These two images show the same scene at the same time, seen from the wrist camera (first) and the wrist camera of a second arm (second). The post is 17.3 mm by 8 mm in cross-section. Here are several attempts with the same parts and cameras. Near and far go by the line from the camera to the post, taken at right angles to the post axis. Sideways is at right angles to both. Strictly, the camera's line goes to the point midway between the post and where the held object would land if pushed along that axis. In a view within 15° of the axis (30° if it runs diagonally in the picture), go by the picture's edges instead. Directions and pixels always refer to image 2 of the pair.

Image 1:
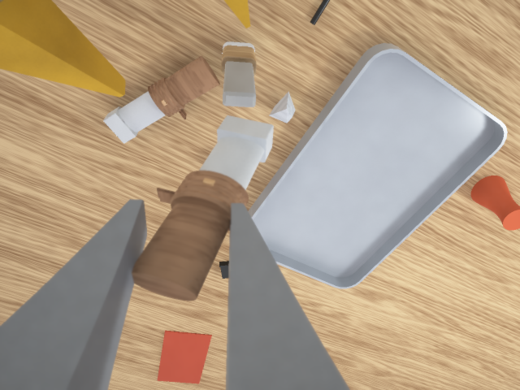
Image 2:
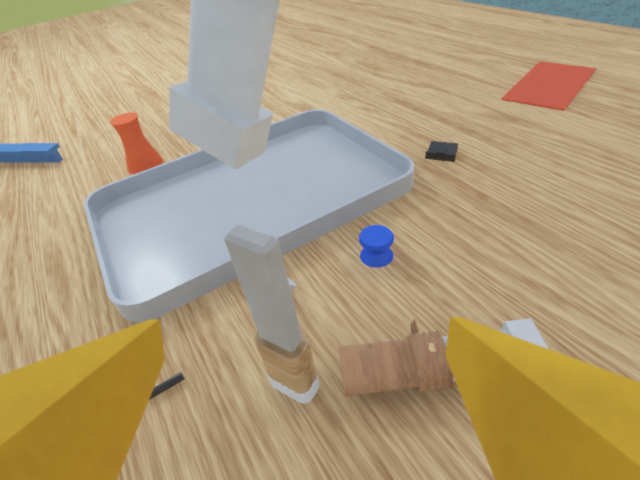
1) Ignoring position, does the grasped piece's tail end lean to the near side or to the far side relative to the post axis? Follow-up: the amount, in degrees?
Near side, 9°

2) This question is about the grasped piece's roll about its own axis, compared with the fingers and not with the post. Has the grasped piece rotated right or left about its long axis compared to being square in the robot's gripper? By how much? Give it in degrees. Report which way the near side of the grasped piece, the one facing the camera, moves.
Right, 3°

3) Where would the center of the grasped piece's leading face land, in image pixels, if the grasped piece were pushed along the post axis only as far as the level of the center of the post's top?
(243, 225)

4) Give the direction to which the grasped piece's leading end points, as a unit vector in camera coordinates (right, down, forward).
[-0.26, 0.70, 0.67]

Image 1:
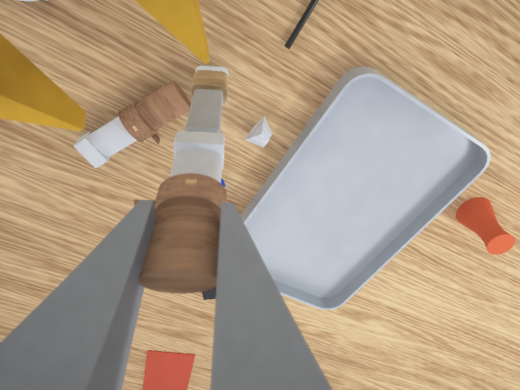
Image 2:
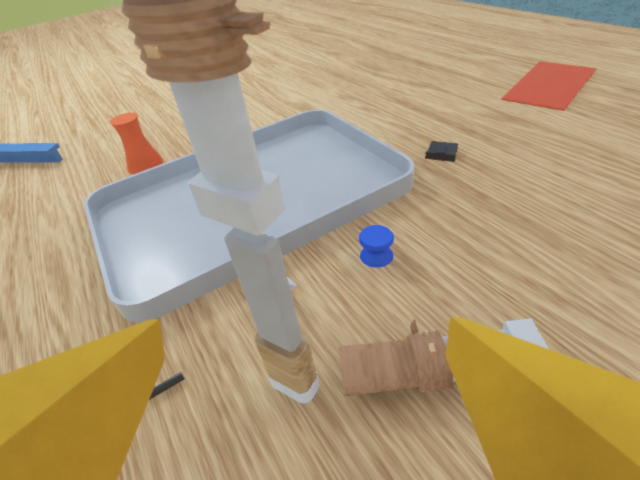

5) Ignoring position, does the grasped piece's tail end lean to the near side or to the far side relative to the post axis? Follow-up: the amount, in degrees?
0°

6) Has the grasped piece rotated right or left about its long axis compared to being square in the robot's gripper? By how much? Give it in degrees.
0°

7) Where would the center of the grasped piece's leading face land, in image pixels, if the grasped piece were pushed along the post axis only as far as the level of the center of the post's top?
(249, 235)

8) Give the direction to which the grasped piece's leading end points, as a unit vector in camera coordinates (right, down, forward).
[0.11, 0.74, 0.67]

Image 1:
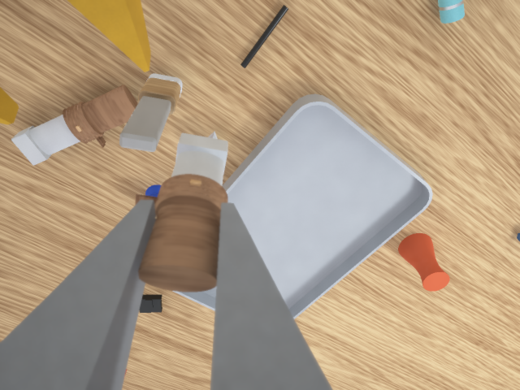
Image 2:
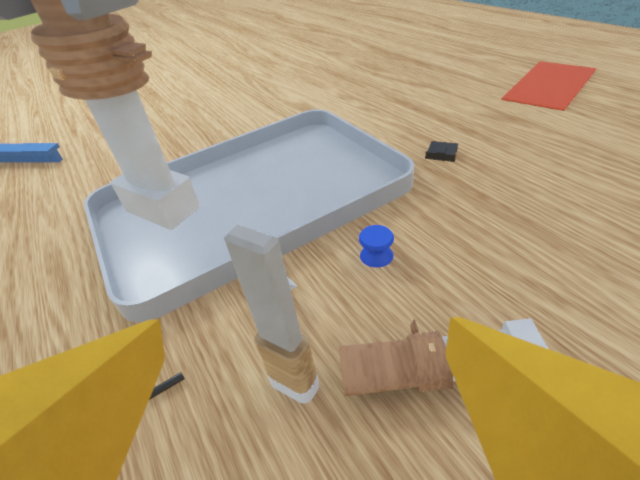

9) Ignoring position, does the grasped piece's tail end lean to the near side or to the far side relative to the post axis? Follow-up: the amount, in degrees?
Near side, 1°

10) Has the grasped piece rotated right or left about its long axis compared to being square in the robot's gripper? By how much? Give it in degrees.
Left, 8°

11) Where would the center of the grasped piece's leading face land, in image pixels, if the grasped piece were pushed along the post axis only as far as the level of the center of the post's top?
(167, 218)

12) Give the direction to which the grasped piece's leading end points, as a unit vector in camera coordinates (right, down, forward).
[0.10, 0.73, 0.68]

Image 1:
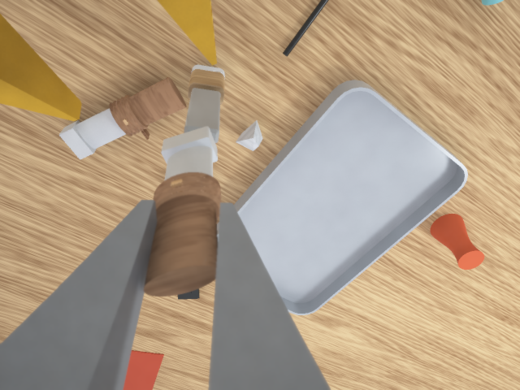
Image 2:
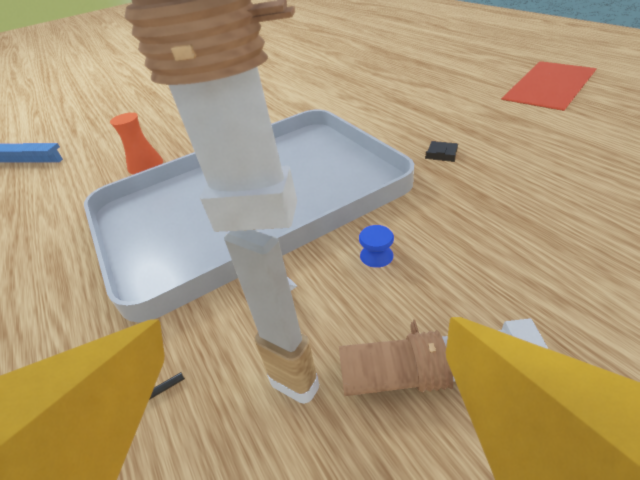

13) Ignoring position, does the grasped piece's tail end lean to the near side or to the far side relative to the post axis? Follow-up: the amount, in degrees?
Far side, 2°

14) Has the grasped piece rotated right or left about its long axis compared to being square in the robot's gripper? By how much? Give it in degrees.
Right, 20°

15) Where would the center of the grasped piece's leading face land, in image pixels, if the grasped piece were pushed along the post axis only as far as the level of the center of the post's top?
(262, 237)

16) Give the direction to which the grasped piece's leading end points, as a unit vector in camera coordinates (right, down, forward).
[0.15, 0.74, 0.65]

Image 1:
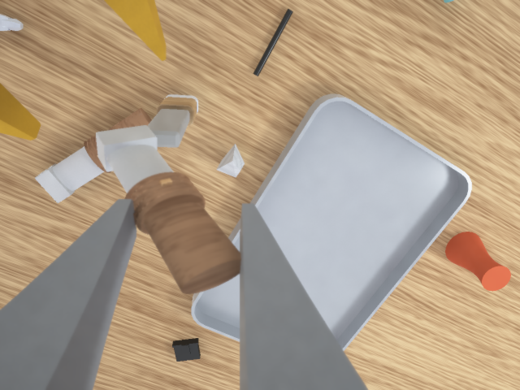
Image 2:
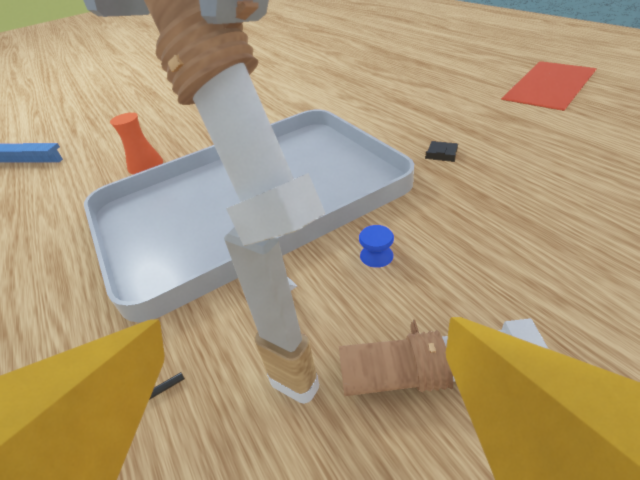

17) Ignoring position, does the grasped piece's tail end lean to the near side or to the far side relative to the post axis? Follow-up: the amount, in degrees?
Far side, 33°

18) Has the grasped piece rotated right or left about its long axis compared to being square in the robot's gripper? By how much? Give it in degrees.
Left, 5°

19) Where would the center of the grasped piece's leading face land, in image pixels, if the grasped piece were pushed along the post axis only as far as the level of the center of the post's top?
(288, 251)

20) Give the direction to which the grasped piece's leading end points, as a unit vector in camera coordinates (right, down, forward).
[0.39, 0.90, 0.17]
